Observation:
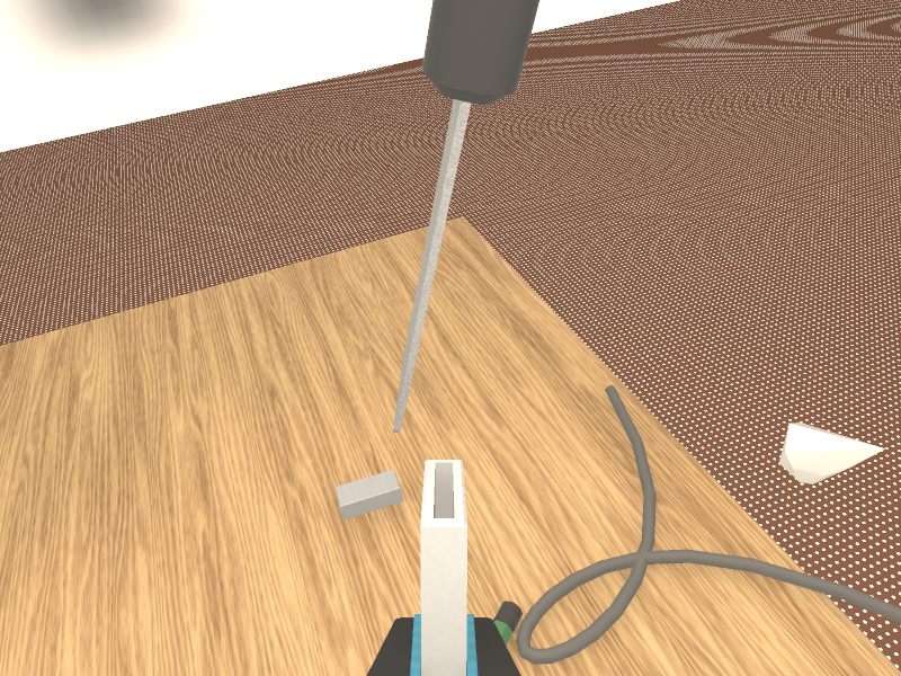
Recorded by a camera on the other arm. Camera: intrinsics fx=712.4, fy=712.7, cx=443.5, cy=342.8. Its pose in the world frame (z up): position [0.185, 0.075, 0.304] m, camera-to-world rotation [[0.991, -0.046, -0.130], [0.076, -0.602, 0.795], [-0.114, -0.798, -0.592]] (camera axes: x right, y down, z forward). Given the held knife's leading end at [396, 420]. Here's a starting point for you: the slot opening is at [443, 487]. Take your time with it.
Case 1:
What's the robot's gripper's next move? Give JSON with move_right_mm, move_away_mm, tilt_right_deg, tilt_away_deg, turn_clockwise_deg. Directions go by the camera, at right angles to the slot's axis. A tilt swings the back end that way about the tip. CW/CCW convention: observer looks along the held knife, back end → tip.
{"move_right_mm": 7.2, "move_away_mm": -24.9, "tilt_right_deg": -9, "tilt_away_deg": 32, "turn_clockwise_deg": 0}
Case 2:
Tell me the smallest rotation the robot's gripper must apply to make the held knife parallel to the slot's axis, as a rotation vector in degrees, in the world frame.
[-30, -12, 8]
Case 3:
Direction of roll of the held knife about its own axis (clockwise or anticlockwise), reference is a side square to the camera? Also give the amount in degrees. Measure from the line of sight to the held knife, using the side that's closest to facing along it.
anticlockwise, 3°
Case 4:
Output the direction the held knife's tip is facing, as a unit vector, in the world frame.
[-0.30, 0.10, -0.95]
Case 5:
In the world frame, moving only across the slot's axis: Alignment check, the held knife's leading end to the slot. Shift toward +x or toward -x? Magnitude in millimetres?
+x, 11.0 mm
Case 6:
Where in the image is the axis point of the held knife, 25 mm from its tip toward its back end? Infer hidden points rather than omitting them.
[418, 312]
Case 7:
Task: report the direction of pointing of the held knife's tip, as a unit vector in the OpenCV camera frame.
[-0.18, 0.71, 0.68]
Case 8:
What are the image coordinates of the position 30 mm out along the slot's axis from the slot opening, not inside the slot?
[443, 270]
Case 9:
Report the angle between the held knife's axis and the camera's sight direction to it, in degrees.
40°
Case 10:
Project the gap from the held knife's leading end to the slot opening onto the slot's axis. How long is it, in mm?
1.6 mm
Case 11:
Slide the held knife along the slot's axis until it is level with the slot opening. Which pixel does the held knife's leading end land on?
[396, 429]
